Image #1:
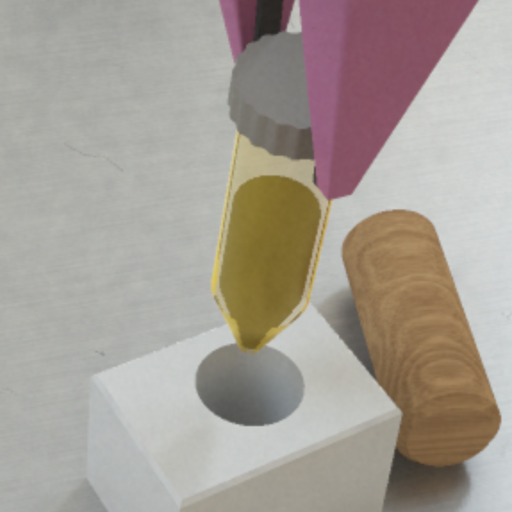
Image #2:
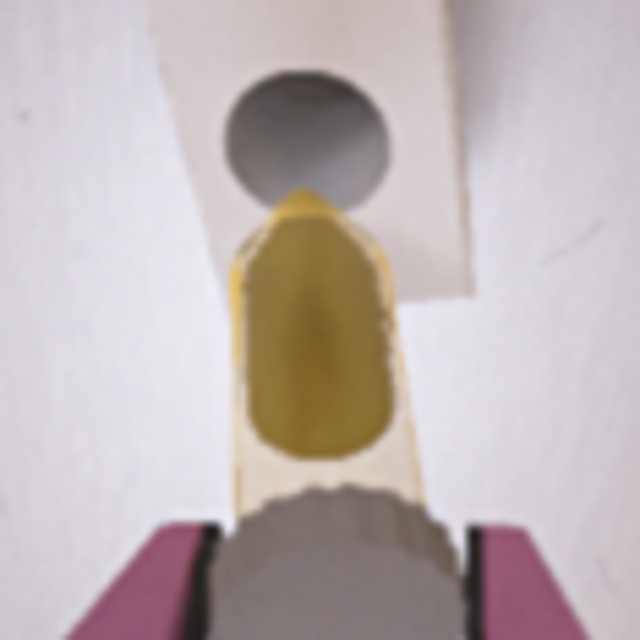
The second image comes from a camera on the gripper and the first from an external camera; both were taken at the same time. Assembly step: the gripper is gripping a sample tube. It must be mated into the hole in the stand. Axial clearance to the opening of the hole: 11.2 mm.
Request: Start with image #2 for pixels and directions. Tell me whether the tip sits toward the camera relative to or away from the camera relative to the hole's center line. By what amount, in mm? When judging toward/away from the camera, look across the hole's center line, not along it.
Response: 1.1 mm away

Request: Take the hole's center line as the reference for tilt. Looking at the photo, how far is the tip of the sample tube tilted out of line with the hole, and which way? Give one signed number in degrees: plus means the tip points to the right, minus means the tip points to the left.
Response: -5°

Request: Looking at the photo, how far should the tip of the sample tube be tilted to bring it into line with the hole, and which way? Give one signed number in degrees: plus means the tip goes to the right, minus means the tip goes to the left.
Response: 5°

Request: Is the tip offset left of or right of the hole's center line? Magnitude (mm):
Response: 0.1 mm right
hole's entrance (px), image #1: (249, 383)
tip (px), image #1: (249, 343)
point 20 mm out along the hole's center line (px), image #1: (259, 308)
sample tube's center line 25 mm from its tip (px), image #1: (267, 254)
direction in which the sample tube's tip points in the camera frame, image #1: [-0.10, 0.71, 0.70]
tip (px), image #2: (304, 204)
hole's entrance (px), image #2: (307, 147)
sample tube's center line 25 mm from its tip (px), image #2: (315, 333)
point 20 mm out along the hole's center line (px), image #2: (299, 239)
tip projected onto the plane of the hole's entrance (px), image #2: (308, 155)
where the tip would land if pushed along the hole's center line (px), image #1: (244, 384)
